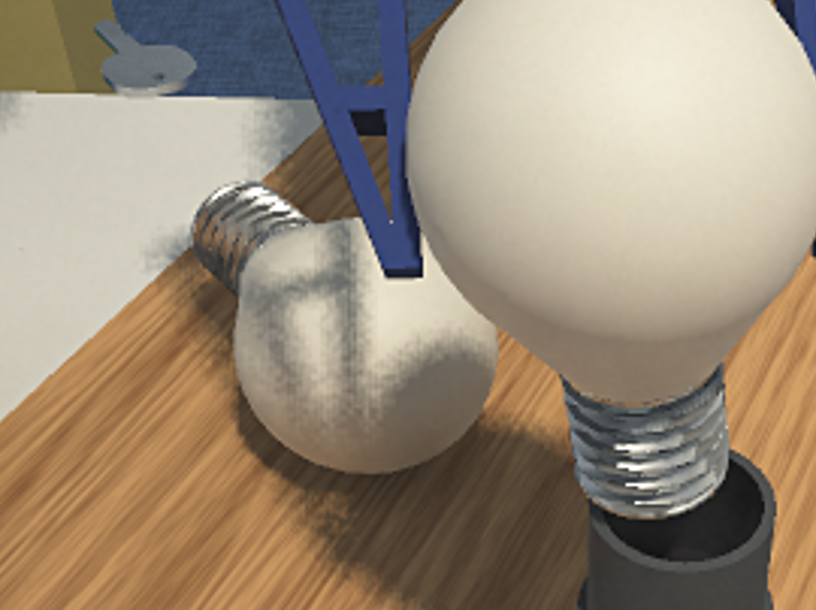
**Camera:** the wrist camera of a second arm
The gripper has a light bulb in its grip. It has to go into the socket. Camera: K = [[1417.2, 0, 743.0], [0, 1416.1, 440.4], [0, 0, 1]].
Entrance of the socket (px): [682, 501]
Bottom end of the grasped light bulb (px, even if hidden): [652, 466]
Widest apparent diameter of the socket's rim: 163 px
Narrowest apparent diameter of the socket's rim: 116 px
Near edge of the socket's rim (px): [680, 562]
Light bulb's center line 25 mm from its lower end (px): [640, 350]
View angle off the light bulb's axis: 46°
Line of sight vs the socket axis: 45°
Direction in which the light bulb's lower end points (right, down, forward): [0.03, 0.72, 0.69]
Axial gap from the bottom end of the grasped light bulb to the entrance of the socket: 5.2 mm
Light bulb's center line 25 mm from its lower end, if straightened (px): [657, 349]
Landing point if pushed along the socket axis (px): [651, 489]
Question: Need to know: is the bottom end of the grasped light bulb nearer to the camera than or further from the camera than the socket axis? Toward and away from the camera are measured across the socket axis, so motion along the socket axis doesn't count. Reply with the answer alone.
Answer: Further
